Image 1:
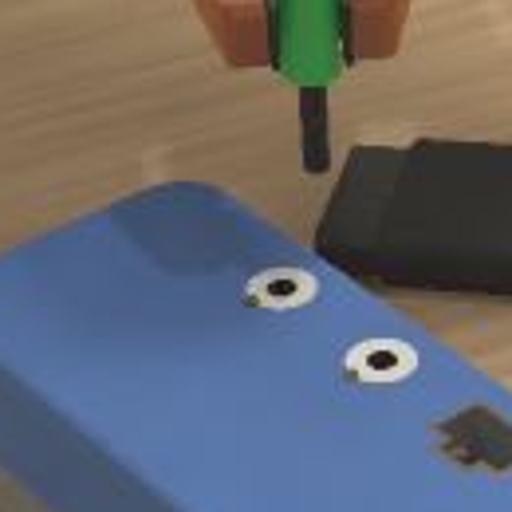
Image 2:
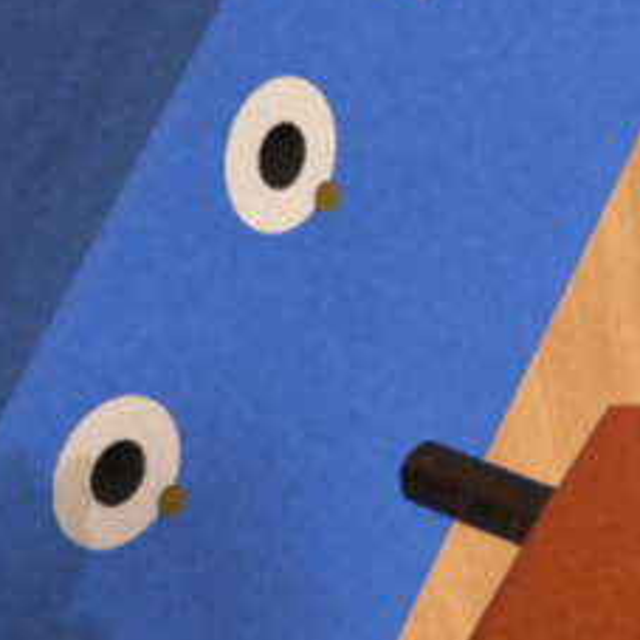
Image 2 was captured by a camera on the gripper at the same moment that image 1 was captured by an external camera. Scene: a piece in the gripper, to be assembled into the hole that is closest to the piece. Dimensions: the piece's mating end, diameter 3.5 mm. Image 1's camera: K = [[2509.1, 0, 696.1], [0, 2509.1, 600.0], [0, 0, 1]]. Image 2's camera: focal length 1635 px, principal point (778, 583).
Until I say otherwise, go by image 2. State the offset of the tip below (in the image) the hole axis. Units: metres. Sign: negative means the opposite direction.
-0.0064
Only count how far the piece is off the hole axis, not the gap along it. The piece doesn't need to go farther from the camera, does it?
Yes, it does.
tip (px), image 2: (414, 468)
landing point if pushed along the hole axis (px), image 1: (328, 299)
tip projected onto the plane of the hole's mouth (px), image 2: (132, 359)
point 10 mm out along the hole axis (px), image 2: (249, 528)
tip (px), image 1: (317, 169)
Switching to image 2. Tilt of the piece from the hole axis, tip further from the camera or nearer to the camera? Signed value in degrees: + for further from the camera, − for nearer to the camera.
2
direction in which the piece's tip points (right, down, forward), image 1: [-0.05, 0.76, 0.65]
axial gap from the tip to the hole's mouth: 0.0201 m
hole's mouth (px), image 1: (281, 288)
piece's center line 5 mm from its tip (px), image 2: (489, 498)
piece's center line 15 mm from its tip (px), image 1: (310, 63)
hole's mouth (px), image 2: (118, 473)
